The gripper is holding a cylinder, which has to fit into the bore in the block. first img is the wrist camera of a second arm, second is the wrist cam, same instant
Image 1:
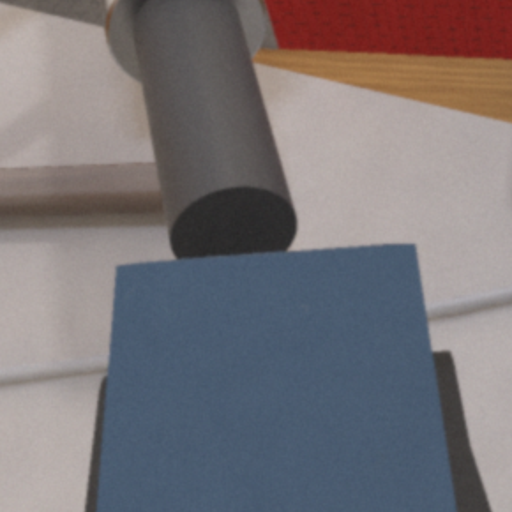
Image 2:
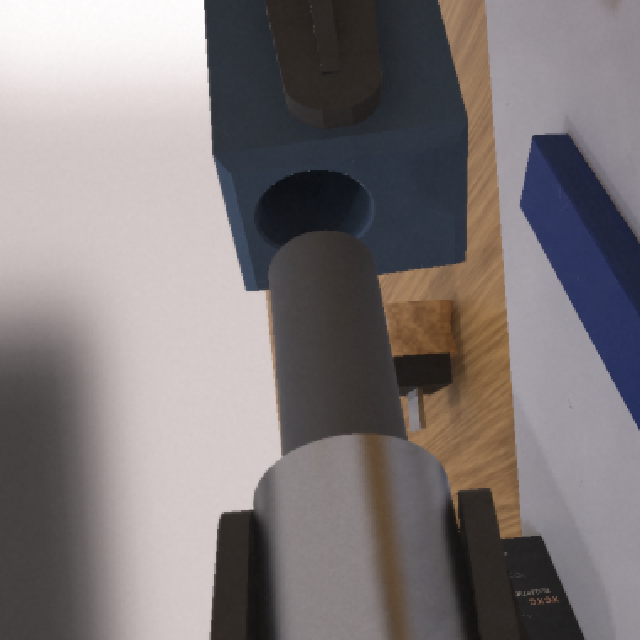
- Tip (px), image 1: [234, 233]
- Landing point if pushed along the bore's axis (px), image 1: [235, 321]
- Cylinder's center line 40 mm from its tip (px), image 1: [190, 44]
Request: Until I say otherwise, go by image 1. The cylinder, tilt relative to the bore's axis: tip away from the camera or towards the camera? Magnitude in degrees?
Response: Towards, 1°
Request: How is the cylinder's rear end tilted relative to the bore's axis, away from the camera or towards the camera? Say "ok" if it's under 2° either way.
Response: ok
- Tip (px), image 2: [322, 273]
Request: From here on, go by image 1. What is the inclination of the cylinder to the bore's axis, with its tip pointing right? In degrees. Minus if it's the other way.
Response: 9
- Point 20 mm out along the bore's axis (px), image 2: [327, 310]
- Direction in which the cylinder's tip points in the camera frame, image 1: [0.20, 0.73, -0.65]
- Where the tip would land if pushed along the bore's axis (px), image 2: [314, 206]
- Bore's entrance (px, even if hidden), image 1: [250, 319]
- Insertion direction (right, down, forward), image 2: [-0.11, -0.82, 0.56]
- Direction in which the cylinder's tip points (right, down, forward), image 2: [-0.10, -0.72, 0.68]
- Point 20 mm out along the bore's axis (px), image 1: [248, 199]
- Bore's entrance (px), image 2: [314, 214]
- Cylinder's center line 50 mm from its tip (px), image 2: [356, 538]
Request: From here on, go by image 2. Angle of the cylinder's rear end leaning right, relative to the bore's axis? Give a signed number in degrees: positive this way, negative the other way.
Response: 0
